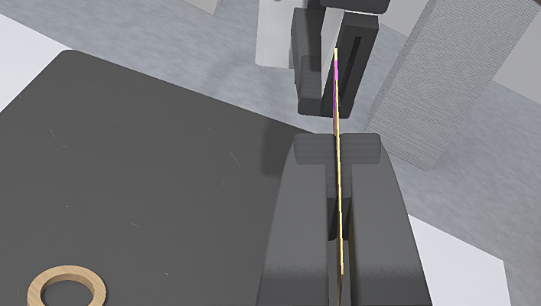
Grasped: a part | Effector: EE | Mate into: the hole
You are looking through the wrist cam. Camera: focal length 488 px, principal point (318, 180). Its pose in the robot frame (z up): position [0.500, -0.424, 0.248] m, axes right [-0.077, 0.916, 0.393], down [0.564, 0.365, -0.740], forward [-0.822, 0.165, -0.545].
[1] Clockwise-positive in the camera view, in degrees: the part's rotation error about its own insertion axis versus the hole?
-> -10°

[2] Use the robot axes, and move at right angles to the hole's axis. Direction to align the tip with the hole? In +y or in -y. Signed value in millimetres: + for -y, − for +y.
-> -6.0

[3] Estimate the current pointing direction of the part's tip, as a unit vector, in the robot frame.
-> [-0.90, -0.23, 0.36]

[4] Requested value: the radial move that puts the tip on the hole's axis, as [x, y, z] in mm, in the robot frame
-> [-3.3, 6.0, -4.3]

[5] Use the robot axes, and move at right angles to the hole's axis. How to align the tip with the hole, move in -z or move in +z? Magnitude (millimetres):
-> -z, 4.3 mm

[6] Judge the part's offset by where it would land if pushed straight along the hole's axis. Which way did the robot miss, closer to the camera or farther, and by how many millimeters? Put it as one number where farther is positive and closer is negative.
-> -7.2 mm

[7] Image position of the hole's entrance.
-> (347, 74)

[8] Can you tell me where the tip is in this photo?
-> (334, 86)

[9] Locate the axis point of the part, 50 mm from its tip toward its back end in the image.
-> (339, 267)

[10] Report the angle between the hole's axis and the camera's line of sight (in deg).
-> 47 degrees

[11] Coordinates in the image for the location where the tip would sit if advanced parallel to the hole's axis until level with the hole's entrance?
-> (333, 56)

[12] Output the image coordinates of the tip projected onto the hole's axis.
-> (348, 103)

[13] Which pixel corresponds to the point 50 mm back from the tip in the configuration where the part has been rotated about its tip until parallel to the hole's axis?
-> (339, 267)

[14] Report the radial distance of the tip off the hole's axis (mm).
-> 8.1 mm
